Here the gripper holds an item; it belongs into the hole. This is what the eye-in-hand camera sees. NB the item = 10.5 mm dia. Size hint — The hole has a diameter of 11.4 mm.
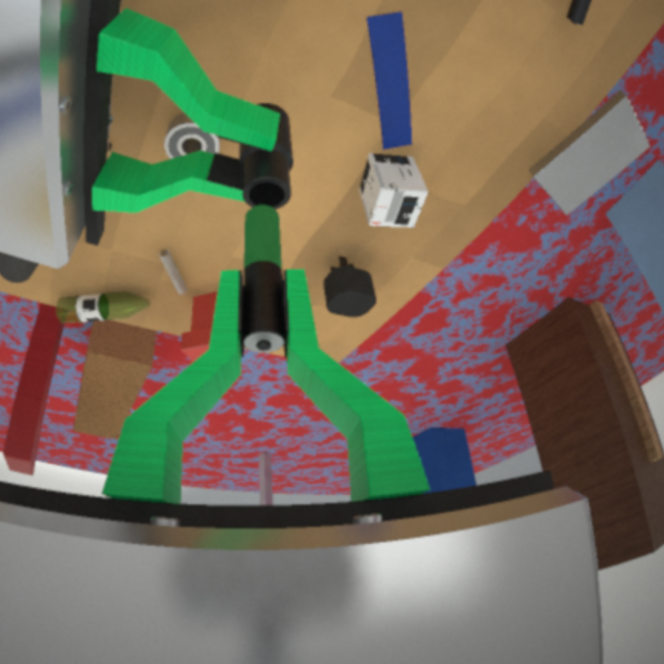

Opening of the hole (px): [266, 195]
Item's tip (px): [262, 217]
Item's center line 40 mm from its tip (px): [263, 329]
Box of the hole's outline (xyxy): [248, 182, 285, 207]
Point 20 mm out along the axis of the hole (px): [268, 246]
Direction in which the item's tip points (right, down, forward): [-0.01, -0.74, 0.67]
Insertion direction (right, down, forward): [-0.01, -0.81, 0.59]
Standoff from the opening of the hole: 7.2 mm
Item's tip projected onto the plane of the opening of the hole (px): [261, 200]
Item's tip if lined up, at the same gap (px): [267, 212]

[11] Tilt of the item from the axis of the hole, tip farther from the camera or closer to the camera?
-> Farther

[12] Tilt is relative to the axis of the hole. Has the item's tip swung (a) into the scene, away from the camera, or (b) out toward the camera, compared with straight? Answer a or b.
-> a

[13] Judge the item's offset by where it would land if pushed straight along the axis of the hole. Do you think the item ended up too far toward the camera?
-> No

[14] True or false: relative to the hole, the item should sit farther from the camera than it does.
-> False
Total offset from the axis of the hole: 2.6 mm
